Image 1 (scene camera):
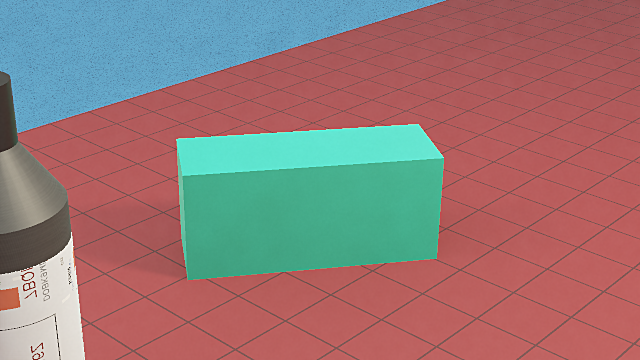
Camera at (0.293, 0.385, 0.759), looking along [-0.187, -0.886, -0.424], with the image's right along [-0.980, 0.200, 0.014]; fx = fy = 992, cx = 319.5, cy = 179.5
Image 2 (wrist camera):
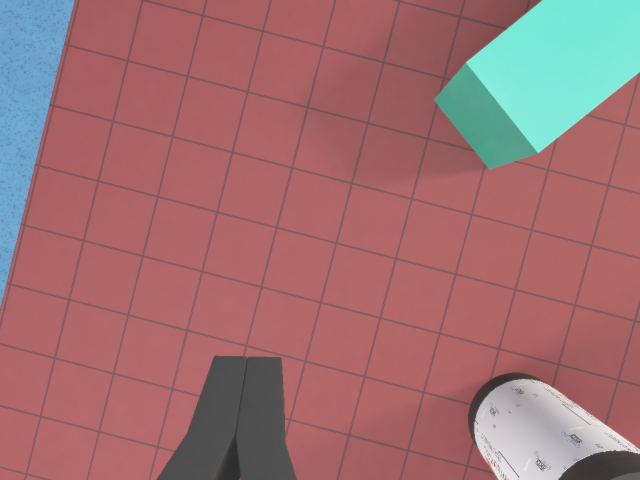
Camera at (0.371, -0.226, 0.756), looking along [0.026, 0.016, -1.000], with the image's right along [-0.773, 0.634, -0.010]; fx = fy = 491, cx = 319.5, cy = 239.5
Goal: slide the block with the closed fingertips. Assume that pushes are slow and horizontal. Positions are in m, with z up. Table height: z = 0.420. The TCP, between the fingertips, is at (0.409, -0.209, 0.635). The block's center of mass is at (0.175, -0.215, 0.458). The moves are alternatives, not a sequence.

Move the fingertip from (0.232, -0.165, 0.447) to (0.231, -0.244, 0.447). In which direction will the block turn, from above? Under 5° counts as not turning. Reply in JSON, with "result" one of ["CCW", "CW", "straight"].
{"result": "CW"}

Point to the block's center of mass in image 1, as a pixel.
(307, 199)

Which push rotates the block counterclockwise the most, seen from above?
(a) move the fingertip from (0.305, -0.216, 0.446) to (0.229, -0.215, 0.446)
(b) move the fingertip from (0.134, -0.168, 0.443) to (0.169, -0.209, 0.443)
(b)

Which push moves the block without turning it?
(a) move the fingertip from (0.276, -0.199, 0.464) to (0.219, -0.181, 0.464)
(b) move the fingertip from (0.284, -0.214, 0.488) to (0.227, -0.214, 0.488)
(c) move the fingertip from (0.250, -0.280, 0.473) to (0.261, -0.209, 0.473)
(b)
